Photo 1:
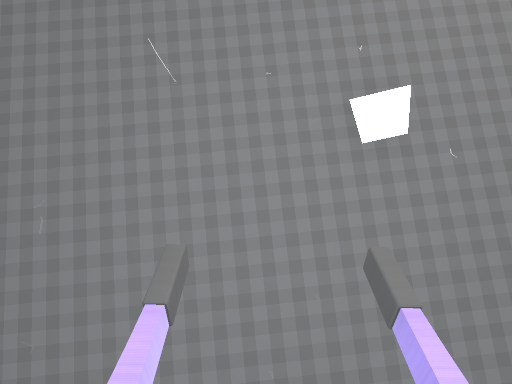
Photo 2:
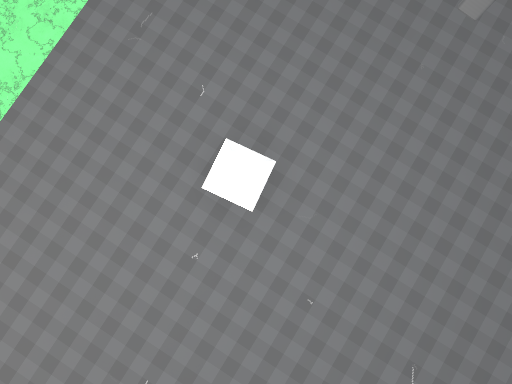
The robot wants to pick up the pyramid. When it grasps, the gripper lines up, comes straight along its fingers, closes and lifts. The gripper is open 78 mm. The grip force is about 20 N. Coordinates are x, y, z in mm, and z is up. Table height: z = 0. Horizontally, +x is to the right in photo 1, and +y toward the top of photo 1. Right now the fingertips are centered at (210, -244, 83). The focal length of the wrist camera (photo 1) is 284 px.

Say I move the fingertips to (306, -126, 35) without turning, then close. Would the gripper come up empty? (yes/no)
yes
